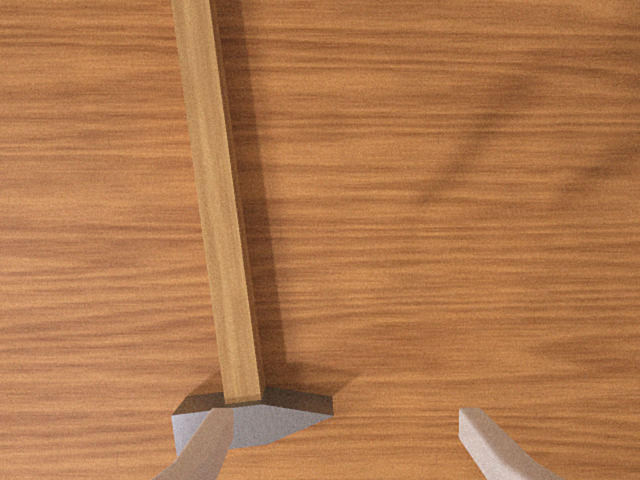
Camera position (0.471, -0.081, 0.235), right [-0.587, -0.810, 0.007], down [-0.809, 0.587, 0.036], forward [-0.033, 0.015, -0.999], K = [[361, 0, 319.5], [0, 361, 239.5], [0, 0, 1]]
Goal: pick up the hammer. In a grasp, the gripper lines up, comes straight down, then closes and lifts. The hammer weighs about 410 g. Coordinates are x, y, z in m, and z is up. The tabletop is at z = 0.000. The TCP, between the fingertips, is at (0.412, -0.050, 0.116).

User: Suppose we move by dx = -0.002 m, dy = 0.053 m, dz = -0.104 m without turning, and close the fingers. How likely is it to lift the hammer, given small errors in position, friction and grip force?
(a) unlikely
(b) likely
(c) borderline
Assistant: b

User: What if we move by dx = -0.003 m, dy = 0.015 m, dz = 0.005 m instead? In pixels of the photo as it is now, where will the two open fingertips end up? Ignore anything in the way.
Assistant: (198, 465) and (432, 464)

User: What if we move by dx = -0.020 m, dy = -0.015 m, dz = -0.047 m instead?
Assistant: (306, 384) and (469, 384)
